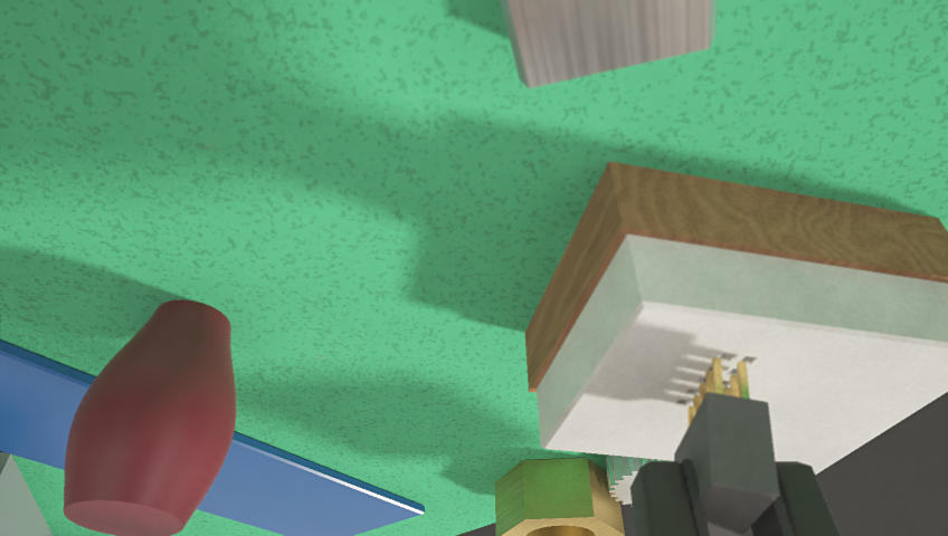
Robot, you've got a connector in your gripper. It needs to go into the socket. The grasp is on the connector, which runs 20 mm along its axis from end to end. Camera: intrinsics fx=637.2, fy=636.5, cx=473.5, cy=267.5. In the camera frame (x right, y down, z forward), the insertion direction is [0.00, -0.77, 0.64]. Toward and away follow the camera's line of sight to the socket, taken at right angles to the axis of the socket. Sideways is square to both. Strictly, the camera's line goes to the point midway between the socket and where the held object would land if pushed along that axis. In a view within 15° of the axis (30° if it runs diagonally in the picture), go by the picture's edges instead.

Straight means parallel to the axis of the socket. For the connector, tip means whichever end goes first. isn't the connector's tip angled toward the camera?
no
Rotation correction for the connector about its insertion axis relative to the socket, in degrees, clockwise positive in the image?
+12
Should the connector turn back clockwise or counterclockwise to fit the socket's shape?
clockwise
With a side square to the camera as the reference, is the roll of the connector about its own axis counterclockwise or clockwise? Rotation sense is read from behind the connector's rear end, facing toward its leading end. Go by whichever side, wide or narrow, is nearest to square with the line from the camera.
Clockwise
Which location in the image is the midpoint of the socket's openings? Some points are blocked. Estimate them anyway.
(713,382)
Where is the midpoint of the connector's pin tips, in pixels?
(715,386)
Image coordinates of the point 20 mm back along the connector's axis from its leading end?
(722,515)
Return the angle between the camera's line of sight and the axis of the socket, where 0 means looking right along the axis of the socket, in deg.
62°
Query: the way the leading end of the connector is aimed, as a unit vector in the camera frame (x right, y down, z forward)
[0.20, -0.73, 0.65]
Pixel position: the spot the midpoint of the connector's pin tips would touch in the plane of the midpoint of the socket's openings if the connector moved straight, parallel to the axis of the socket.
(713,382)
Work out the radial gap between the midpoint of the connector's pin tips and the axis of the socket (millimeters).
0.1 mm
